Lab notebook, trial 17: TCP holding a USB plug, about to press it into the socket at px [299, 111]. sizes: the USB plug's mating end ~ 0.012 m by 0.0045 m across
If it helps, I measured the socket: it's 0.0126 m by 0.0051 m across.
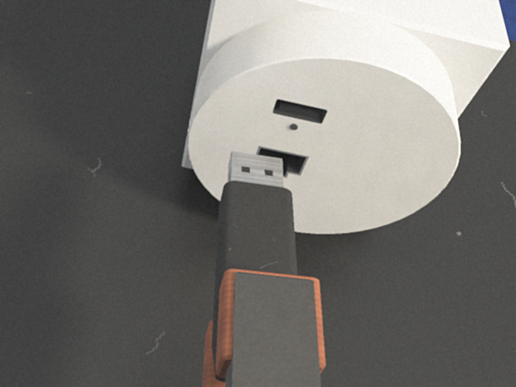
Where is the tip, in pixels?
[255, 161]

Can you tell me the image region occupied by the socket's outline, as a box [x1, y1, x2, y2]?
[271, 98, 328, 124]

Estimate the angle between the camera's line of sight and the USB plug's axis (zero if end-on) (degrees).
43°

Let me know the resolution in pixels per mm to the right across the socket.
4.2

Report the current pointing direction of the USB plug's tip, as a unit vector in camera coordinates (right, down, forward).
[-0.01, -0.72, 0.70]

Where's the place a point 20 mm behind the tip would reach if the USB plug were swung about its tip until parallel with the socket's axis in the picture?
[246, 233]

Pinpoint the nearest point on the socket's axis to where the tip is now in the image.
[297, 152]

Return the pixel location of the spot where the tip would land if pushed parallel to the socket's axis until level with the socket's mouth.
[260, 120]

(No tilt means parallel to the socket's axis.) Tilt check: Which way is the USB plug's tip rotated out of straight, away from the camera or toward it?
The tip is rotated 8° away from the camera.

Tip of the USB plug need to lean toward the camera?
Yes

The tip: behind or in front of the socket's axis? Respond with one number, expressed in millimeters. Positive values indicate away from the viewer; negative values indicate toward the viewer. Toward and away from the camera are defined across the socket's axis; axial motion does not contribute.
4.4

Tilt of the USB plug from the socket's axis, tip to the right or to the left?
Left

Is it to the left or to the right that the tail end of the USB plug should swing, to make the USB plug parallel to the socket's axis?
Left

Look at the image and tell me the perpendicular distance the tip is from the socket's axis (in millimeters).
10.3 mm
